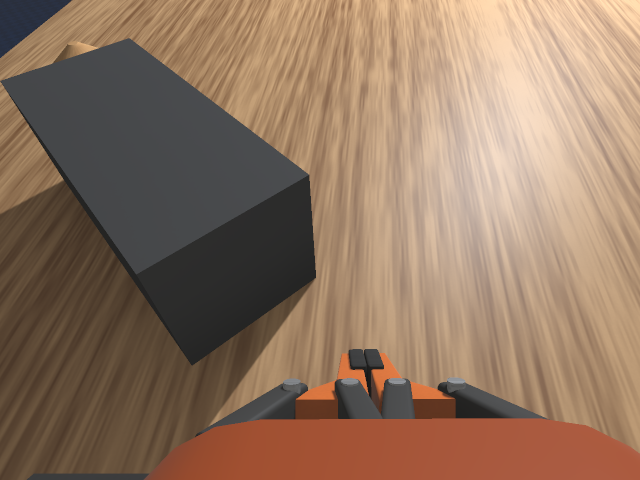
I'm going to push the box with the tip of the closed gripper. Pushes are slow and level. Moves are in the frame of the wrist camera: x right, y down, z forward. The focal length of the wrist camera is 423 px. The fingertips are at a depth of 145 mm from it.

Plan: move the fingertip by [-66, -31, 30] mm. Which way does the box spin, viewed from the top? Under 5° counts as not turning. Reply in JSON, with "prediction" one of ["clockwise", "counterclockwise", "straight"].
{"prediction": "clockwise"}

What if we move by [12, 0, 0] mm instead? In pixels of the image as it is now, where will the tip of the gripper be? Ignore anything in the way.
[400, 386]

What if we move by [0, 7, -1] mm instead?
[364, 407]

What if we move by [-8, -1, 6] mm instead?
[339, 376]
